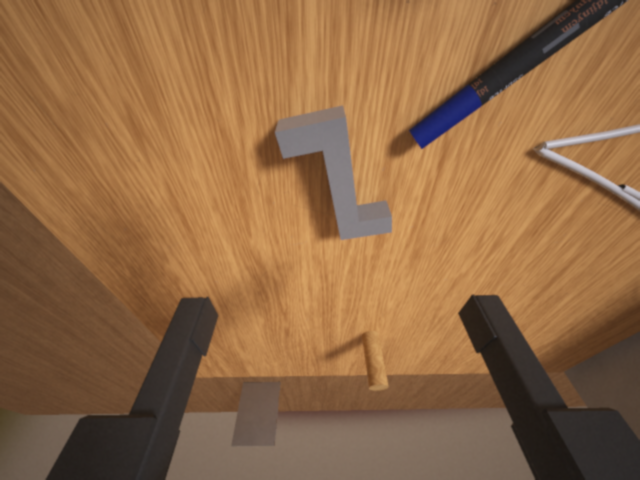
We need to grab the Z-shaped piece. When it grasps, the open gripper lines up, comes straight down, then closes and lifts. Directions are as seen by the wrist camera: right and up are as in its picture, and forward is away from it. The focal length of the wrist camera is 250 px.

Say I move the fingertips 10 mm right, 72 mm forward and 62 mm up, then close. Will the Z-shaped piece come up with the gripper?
No.

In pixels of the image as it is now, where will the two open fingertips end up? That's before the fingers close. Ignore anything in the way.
(270, 193) and (420, 192)

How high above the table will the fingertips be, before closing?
27 mm

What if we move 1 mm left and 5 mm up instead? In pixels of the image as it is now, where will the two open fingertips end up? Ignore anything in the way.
(211, 294) and (461, 292)

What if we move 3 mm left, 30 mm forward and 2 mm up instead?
(232, 288) and (428, 287)
